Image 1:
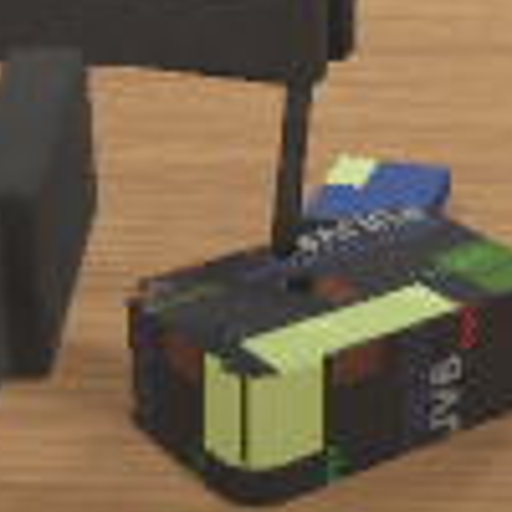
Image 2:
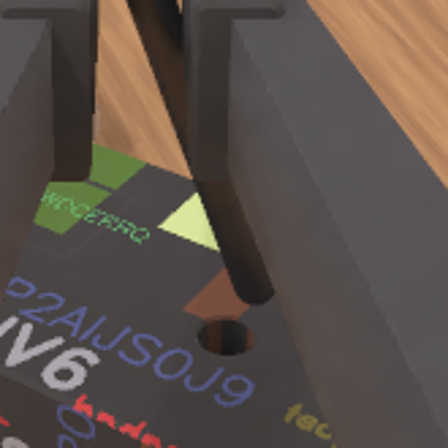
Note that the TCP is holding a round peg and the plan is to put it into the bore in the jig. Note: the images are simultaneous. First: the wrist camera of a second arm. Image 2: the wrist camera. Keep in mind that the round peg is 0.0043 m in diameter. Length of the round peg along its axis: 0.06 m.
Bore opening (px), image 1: (298, 283)
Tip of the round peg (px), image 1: (282, 258)
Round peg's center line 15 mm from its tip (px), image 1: (291, 163)
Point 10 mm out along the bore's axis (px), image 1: (299, 226)
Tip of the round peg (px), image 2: (261, 299)
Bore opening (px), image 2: (226, 334)
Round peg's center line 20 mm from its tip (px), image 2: (200, 133)
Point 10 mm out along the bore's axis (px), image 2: (228, 251)
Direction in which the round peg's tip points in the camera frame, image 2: [0.31, 0.86, 0.40]
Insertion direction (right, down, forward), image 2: [0.00, 0.91, 0.41]
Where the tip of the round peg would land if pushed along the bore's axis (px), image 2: (259, 345)
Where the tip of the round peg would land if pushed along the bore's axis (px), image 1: (282, 290)
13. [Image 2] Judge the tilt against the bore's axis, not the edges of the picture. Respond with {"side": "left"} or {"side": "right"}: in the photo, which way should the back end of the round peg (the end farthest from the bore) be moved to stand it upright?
{"side": "right"}
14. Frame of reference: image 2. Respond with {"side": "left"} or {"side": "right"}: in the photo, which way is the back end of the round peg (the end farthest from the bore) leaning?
{"side": "left"}
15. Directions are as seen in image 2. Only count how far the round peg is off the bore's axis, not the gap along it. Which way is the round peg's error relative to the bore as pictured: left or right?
Right
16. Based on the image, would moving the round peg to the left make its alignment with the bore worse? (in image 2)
No
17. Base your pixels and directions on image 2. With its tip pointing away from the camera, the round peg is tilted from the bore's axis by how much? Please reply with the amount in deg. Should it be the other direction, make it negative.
3
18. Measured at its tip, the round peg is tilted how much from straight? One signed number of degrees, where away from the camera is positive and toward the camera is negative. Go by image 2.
+3°
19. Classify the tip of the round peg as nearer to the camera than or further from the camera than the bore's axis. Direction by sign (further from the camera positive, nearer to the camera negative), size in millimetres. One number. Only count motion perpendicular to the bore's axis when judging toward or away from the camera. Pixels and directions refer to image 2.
-1
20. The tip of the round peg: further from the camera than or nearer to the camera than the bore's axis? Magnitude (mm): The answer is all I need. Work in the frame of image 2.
1 mm nearer
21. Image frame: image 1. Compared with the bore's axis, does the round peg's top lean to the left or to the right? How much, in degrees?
5° right
